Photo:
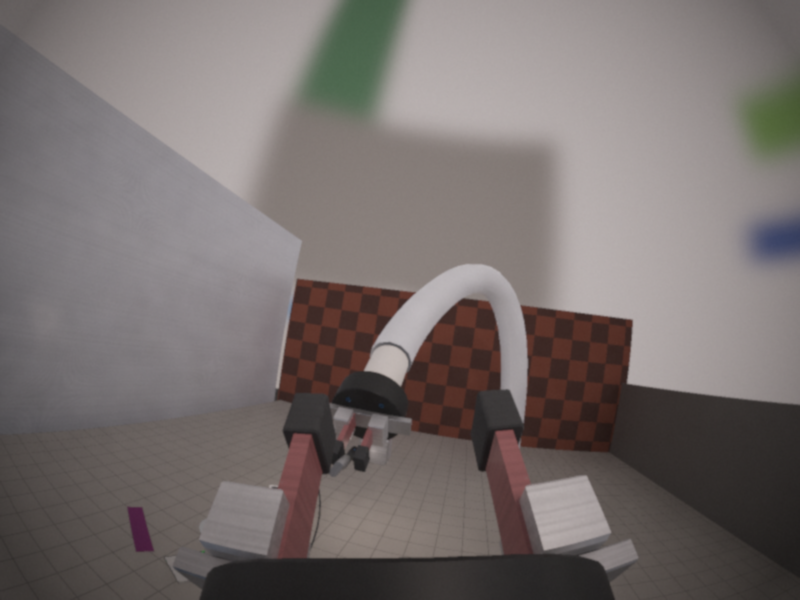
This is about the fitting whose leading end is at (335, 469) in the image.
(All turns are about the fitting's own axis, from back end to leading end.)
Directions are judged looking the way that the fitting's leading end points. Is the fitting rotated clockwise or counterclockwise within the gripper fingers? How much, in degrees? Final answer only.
27.8° counterclockwise

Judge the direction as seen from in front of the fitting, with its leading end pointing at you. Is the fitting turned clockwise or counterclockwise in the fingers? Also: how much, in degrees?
27.8° clockwise

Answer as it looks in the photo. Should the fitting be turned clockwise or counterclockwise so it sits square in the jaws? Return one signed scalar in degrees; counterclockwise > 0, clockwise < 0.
+27.8
